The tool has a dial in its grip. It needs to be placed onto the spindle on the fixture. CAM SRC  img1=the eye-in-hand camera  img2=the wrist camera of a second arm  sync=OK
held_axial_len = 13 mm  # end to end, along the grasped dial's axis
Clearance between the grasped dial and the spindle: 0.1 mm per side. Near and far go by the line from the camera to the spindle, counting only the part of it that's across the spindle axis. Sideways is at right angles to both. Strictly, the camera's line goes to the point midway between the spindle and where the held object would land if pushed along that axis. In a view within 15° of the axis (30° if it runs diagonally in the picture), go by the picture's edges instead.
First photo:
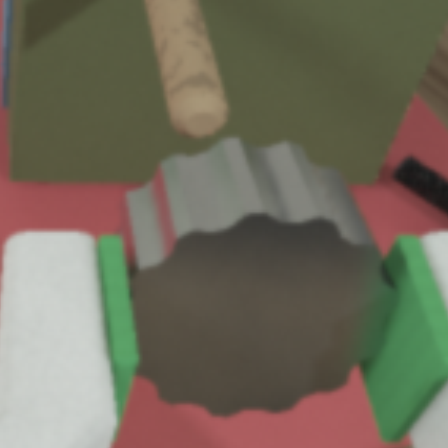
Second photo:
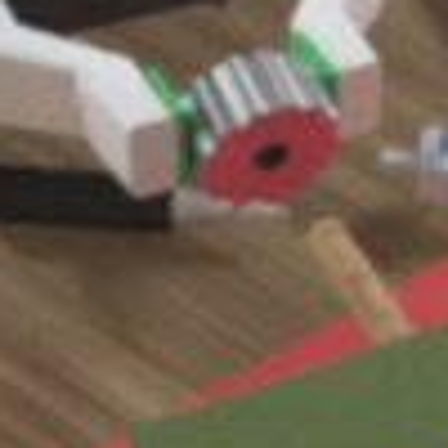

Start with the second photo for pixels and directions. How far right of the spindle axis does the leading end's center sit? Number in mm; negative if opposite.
0.1

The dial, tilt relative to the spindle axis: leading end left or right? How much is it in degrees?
7 degrees left

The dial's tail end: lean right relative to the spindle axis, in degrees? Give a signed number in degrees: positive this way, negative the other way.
7

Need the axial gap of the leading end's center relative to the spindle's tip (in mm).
20.3

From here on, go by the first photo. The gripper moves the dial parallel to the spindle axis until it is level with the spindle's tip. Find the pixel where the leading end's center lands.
x=200, y=124

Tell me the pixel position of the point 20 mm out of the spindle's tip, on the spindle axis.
x=230, y=242

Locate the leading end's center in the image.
x=229, y=244

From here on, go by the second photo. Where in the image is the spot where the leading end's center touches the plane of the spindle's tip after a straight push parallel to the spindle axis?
x=321, y=229

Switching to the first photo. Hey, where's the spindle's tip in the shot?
x=201, y=124

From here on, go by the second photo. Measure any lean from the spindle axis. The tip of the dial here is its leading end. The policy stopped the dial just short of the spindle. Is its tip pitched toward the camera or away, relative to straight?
Its tip is pitched away from the camera.

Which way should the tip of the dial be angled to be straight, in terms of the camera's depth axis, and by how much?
Toward the camera, 8°

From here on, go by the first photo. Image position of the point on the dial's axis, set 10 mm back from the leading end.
x=247, y=302

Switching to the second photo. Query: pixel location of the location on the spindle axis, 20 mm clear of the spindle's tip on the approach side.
x=271, y=158

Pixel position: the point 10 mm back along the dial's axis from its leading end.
x=251, y=115

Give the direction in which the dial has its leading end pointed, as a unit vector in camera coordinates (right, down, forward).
[0.42, 0.78, -0.46]

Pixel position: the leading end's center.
x=271, y=157

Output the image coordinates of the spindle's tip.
x=320, y=229
